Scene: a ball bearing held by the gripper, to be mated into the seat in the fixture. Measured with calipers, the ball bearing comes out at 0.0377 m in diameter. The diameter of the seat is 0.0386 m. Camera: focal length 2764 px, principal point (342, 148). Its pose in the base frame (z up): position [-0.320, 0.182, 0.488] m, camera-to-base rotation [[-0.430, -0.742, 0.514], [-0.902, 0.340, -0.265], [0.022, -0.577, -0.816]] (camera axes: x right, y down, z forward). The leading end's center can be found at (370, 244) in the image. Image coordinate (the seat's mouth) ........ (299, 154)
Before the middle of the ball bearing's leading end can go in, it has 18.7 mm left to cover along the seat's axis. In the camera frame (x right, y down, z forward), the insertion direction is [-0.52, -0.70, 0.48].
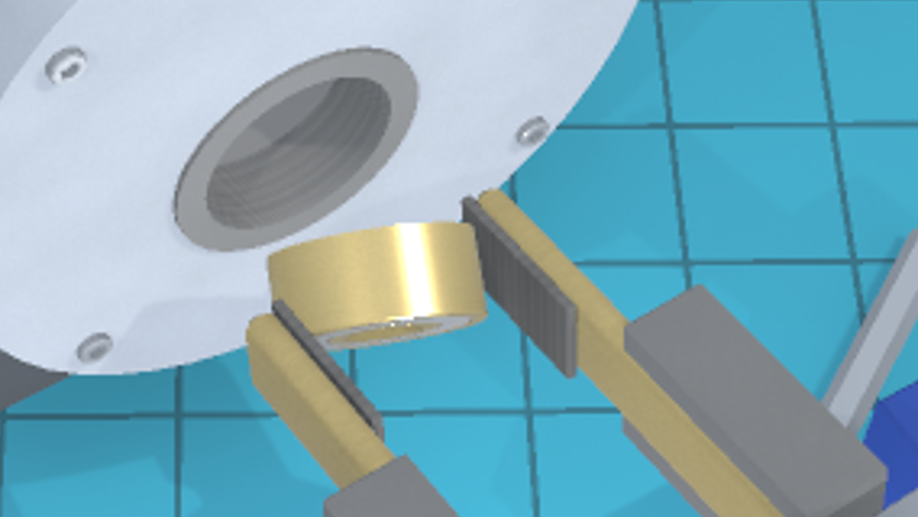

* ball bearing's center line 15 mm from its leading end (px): (382, 326)
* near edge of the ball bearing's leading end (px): (344, 232)
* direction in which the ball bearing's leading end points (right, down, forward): [-0.15, -0.97, 0.18]
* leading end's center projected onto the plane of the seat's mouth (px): (316, 170)

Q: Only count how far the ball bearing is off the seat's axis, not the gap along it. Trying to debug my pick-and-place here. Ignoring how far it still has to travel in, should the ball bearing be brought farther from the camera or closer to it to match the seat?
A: Closer

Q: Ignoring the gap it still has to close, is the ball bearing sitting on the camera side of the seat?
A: No

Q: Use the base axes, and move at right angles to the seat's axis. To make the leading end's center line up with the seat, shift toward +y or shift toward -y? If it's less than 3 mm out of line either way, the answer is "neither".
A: +y

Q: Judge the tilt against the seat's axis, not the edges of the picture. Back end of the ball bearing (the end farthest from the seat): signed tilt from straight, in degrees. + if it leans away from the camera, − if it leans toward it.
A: 18.0°

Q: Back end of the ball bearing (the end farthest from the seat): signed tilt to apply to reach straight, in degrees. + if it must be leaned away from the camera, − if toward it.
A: -18.0°

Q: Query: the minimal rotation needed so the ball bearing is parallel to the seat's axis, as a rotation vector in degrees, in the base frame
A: [-3, 25, 20]

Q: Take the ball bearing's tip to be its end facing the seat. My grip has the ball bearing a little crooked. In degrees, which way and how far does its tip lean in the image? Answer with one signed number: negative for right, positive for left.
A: -26.8°

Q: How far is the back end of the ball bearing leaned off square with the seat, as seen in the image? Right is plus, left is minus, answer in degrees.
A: -26.8°

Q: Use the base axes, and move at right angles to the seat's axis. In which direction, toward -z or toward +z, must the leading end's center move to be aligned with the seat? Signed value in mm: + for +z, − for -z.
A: 7.7

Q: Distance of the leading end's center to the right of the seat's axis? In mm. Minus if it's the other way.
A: 0.8

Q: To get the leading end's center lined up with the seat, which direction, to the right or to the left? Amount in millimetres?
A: left, 0.8 mm
